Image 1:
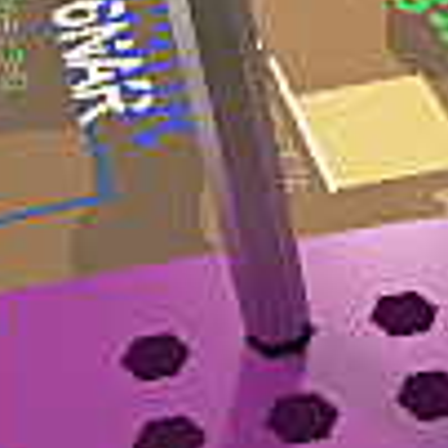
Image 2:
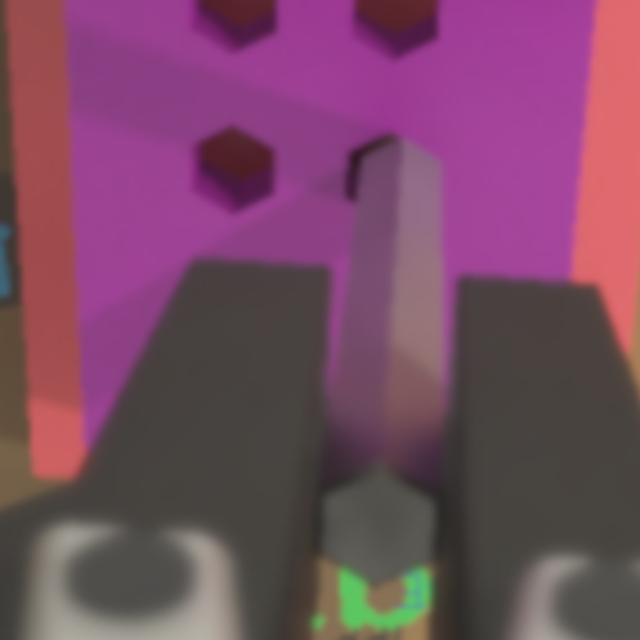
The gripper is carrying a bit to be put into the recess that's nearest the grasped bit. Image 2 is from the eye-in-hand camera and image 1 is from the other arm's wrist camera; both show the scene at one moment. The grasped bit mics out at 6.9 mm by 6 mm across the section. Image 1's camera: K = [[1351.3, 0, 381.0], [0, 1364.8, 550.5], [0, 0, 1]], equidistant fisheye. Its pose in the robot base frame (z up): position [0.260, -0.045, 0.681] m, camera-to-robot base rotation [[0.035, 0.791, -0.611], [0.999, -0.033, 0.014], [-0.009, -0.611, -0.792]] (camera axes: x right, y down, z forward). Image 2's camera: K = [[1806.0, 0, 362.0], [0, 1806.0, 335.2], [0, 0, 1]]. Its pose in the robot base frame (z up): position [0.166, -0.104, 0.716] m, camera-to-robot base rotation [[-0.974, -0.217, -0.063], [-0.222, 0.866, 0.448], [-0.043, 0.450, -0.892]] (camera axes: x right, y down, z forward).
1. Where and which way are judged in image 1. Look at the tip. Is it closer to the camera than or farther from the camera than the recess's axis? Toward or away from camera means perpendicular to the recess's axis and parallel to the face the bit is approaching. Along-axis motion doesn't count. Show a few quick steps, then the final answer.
Image 1: tip at [278, 325], recess at [280, 334]
Image 2: tip at [400, 179], recess at [388, 177]
Let g be the gap along the axis, d the offset away from image 1's camera, and s the offset to the right in image 1
s ≈ -0.2 mm
In image 1 it looks 1.0 mm out along the axis: 0.73 g + 0.68 d = 1.0
In image 2 it looks 1.0 mm across the axis (right is positive): 1.0 d - 0.08 s = 1.0
Solving: g = 0.5 mm, d = 1.0 mm
Answer: farther
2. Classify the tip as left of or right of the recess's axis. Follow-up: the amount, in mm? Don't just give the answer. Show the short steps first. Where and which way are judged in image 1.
Tip at [278, 325], recess at [280, 334]
Gap along the axis ≈ 0.4 mm
Pushed straight in, it lands at [278, 328]
Its miss has a component of 1.6 px left
Scale that way ≈ 9.6 px/mm
Offset = 1.6 / 9.6 = 0.2 mm
Answer: left, 0.2 mm
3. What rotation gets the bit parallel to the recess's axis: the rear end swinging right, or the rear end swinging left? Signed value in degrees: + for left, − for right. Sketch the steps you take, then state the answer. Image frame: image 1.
Tip at [278, 325]
30 mm back along its center line: [226, 85]
If it were straight, that would be at [257, 79]
The difference has a component of 31.8 px left
At about 11.21 px/mm, that's 31.8 / 11.21 = 2.8 mm
Its rear end leans asin(2.8 / 30) = 5° that way, so its tip points right
Answer: -5
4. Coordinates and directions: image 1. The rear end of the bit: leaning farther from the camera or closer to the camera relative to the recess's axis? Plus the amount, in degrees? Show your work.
Tip at [278, 325]
30 mm back along its center line: [226, 85]
If it were straight, that would be at [257, 79]
The difference has a component of 1.6 px closer to the camera
At about 5.95 px/mm, that's 1.6 / 5.95 = 0.3 mm
Its rear end leans asin(0.3 / 30) = 1° that way, so its tip points farther from the camera
Answer: closer, 1°
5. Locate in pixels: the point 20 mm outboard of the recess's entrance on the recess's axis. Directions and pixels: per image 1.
[267, 178]
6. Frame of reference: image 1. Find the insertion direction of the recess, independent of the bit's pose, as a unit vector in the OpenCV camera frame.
[0.01, 0.61, 0.79]
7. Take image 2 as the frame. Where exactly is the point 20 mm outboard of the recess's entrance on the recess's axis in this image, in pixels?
[379, 287]
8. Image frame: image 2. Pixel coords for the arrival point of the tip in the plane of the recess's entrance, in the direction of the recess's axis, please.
[400, 177]
